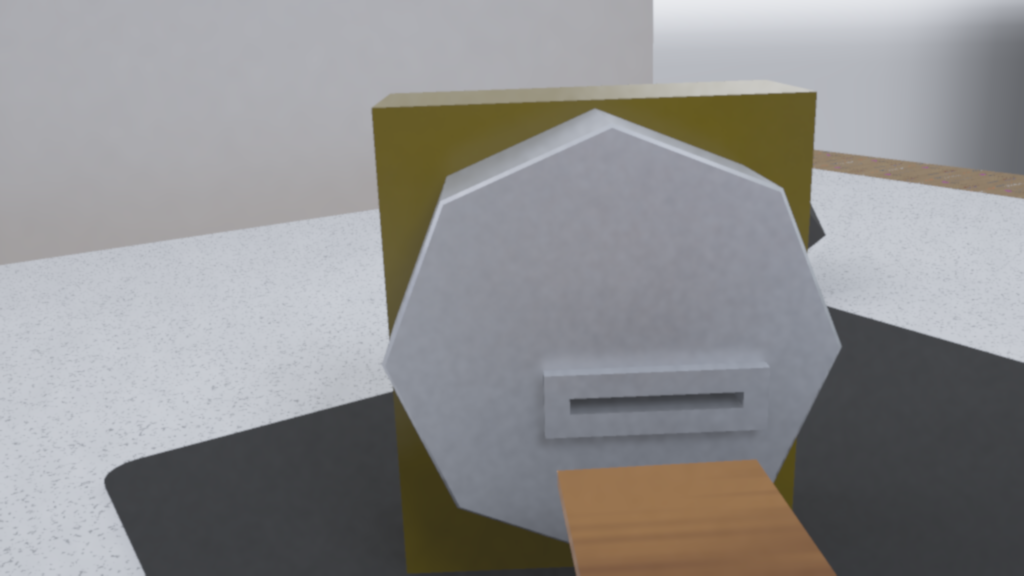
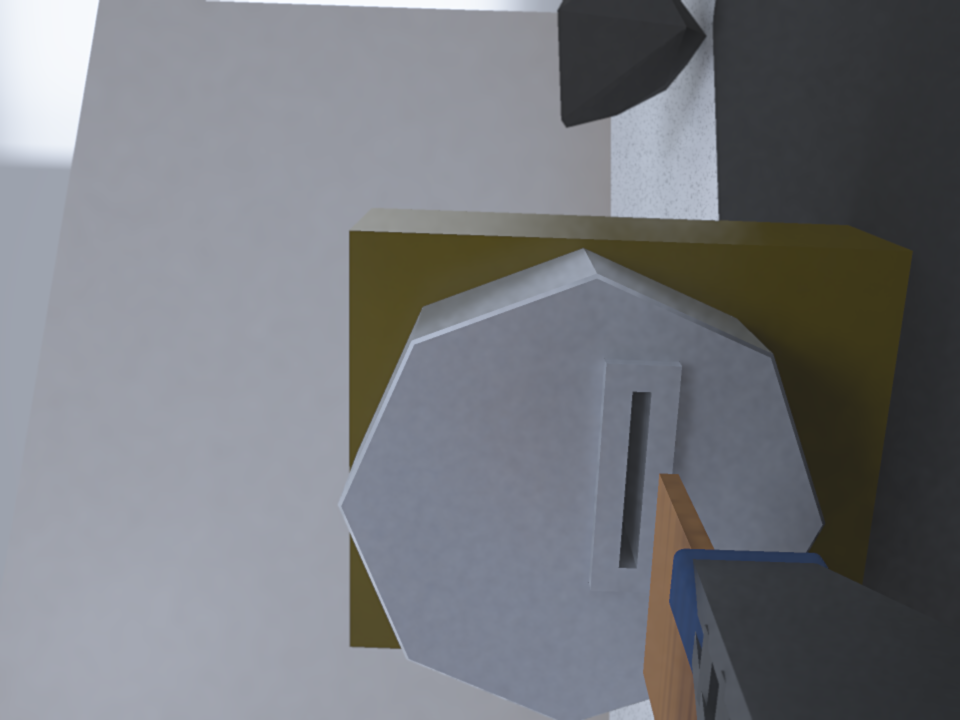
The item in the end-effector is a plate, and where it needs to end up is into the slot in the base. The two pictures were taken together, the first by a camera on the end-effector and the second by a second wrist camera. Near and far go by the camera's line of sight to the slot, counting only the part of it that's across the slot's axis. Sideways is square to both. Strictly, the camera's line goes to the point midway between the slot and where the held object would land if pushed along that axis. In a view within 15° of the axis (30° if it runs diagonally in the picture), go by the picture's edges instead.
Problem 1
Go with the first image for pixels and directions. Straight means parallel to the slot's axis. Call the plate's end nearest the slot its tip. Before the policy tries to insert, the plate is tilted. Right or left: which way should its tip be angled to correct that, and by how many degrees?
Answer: Right, 2 degrees
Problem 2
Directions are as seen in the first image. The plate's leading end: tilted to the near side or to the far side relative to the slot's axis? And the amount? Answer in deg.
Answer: 0°
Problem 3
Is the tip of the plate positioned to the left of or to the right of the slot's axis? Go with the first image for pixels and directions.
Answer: left
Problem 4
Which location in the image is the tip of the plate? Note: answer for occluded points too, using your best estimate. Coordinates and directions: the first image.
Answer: [656, 472]
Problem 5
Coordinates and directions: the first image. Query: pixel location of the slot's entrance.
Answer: [656, 403]
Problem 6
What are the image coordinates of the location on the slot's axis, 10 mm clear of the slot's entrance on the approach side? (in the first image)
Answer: [668, 429]
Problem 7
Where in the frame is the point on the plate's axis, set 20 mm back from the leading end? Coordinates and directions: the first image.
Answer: [691, 549]
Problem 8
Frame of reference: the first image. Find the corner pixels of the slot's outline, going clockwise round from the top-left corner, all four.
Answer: [569, 398], [744, 391], [743, 407], [569, 414]
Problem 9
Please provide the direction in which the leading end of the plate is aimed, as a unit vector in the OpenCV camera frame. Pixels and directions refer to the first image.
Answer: [-0.05, -0.27, 0.96]
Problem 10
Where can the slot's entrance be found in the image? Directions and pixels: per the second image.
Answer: [634, 482]
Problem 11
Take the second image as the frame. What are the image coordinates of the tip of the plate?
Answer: [660, 575]
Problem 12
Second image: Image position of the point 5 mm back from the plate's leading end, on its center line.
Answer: [665, 593]
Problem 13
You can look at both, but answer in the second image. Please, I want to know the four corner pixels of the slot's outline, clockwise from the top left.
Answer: [632, 391], [651, 392], [636, 568], [618, 567]
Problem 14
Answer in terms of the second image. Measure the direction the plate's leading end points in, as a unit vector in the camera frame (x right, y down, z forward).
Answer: [0.03, -0.23, 0.97]
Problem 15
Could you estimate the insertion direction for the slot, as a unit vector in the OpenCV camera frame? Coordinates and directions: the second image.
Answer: [0.02, -0.27, 0.96]
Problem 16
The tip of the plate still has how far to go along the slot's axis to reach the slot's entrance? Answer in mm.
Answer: 22.1 mm
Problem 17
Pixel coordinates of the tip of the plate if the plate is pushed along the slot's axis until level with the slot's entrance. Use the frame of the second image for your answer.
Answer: [637, 506]
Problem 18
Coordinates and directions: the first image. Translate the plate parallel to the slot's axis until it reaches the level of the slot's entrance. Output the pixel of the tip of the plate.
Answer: [633, 407]
